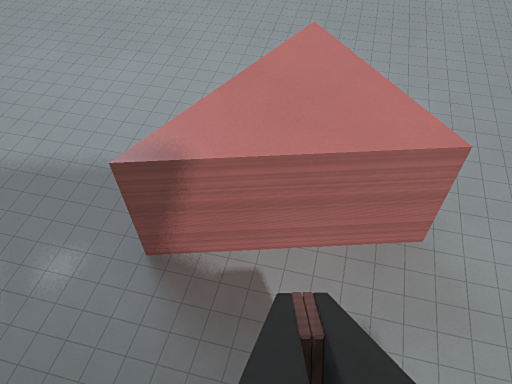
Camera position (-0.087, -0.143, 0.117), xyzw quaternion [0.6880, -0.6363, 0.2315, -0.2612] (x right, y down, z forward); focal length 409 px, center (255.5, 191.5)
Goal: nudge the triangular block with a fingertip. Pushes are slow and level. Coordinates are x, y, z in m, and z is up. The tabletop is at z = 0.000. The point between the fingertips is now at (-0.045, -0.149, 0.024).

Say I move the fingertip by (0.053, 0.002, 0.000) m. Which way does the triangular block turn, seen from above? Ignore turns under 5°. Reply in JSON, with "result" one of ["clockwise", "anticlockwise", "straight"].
{"result": "straight"}

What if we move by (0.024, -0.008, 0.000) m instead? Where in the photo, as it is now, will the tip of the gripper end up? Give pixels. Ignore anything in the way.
(332, 236)

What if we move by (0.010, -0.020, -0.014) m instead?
(371, 308)

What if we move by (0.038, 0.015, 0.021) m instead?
(253, 140)

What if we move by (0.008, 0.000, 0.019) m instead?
(308, 241)
